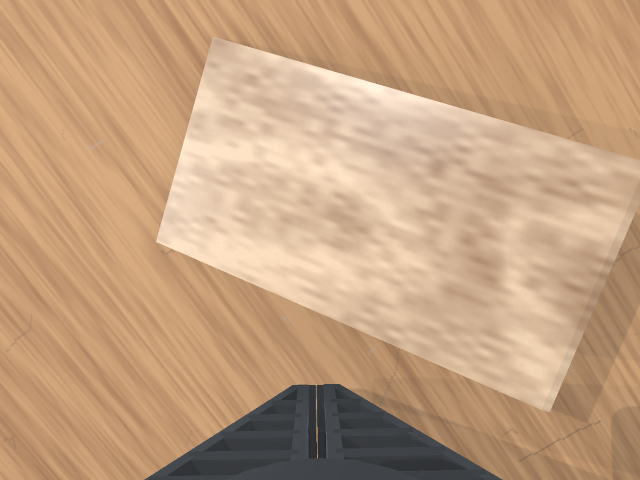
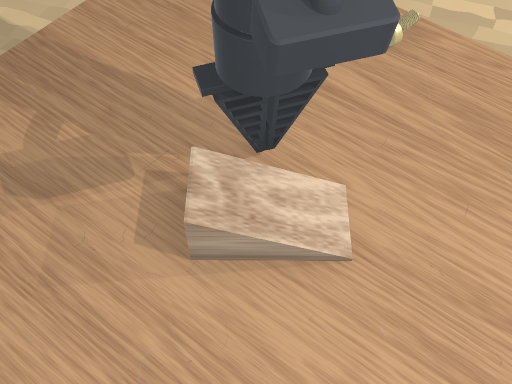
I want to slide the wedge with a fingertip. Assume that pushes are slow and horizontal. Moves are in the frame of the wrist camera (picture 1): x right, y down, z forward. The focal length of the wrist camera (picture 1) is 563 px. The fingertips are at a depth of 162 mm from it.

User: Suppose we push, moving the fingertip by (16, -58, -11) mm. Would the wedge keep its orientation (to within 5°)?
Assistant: No
